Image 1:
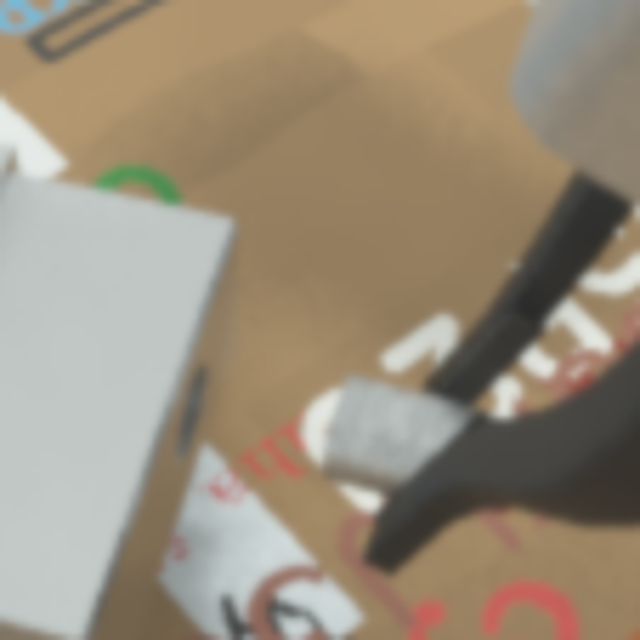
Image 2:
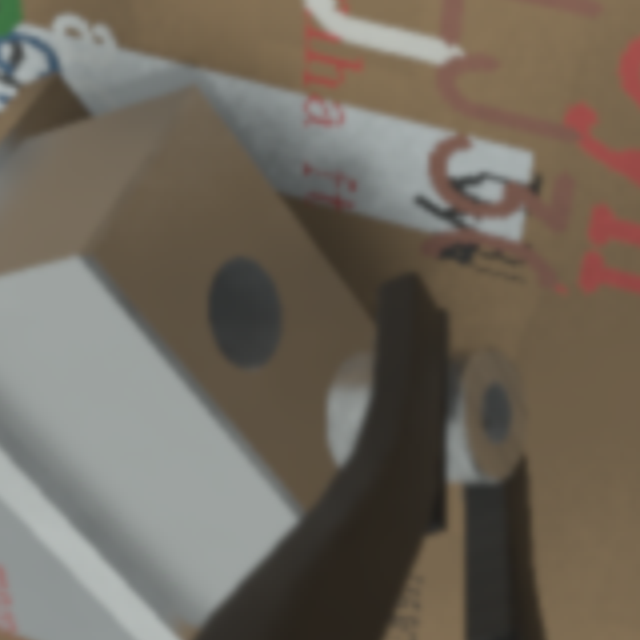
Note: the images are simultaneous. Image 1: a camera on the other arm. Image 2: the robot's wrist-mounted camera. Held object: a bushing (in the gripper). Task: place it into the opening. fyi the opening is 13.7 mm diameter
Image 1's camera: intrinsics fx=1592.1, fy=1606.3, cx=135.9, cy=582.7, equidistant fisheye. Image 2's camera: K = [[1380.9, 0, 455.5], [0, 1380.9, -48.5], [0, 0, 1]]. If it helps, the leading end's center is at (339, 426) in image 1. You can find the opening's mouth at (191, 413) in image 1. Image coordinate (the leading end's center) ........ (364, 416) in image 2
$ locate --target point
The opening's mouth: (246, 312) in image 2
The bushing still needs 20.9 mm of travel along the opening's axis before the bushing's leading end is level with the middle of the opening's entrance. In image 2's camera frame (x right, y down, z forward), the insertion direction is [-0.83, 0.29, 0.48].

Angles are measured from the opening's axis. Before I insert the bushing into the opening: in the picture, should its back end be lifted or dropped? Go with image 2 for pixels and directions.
Lifted
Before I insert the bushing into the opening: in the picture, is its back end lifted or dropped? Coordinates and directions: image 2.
Dropped
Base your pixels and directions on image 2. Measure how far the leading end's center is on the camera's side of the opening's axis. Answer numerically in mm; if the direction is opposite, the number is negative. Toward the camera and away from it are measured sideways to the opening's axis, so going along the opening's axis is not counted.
7.2
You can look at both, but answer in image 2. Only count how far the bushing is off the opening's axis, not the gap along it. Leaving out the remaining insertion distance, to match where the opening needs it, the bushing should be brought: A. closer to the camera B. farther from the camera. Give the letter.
B
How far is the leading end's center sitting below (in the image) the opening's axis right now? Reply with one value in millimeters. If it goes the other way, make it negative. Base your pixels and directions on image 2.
13.8
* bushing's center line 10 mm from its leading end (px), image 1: (416, 448)
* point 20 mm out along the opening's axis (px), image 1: (335, 449)
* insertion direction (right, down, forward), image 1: [-0.95, -0.25, 0.17]
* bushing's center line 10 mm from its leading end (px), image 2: (441, 414)
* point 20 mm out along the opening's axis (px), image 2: (376, 284)
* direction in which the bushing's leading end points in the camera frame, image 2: [-0.84, 0.19, 0.51]
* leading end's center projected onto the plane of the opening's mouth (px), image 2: (222, 438)
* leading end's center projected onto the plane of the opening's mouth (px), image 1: (177, 386)
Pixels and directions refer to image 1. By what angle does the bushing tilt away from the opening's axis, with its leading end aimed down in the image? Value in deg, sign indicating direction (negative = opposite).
-1.6
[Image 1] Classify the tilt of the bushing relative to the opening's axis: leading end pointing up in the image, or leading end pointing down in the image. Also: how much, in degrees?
1.6° up
